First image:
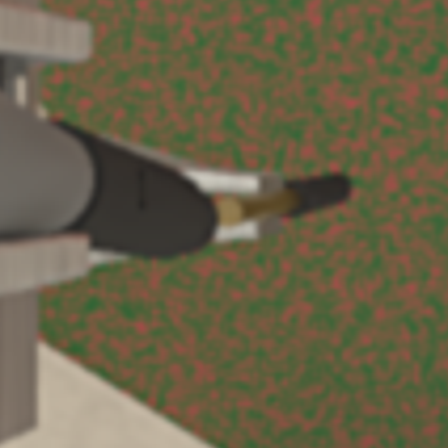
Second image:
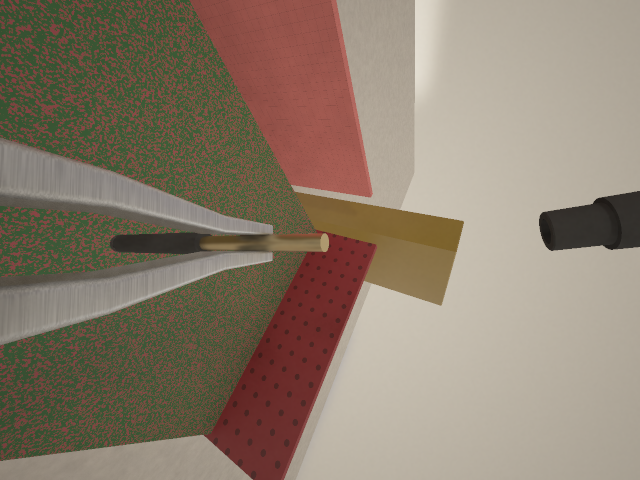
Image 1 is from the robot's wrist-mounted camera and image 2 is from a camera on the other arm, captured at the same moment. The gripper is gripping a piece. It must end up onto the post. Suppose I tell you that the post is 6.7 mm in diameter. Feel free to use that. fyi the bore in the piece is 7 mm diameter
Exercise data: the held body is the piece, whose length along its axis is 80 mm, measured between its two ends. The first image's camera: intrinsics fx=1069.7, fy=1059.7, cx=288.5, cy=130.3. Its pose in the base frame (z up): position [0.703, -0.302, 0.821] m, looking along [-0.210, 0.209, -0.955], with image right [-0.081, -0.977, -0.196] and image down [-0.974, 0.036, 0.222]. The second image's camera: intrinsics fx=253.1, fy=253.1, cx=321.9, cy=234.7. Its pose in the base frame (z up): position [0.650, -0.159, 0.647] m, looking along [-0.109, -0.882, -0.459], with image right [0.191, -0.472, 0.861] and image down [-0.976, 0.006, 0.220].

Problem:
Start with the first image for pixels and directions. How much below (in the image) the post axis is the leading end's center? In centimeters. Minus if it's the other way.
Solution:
-0.3

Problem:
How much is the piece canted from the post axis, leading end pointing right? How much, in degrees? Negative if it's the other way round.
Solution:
-1

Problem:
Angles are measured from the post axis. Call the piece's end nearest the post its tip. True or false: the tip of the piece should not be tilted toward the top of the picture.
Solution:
False

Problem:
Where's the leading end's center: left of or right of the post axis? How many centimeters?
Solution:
1.1 cm right

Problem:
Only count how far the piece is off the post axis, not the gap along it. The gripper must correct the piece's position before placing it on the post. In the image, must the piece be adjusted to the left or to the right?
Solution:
To the left
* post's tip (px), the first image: [227, 213]
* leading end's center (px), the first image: [186, 220]
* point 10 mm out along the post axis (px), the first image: [214, 216]
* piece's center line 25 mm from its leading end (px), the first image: [132, 205]
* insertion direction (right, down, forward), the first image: [0.21, 0.02, 0.98]
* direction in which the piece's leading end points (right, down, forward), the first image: [0.19, 0.16, 0.97]
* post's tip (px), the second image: [324, 242]
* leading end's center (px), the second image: [545, 231]
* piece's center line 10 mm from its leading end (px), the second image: [594, 224]
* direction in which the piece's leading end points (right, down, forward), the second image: [-0.88, 0.16, 0.45]
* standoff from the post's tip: 6.4 cm
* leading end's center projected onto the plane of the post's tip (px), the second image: [337, 235]
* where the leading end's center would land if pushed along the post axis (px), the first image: [276, 200]

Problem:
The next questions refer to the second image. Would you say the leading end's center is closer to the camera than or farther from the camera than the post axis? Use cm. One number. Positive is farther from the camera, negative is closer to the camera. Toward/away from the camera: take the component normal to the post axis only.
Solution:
1.1

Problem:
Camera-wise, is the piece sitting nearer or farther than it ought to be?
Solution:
farther
